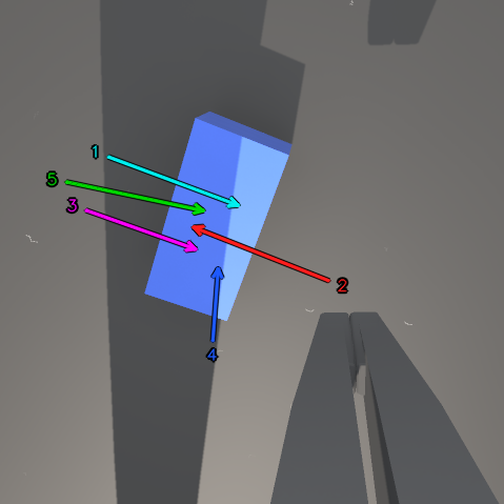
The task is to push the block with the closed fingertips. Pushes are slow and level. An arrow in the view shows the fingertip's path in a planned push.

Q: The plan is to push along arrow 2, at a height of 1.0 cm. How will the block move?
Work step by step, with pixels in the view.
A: The push goes from (328, 280) to (193, 227).
In the view, it goes mostly left.
The center of mass is at (218, 218).
The push's line passes below the center of mass.
Pushing left, below the center of mass, turns it clockwise.
Answer: It slides, and turns clockwise by about 45° (seen from above).
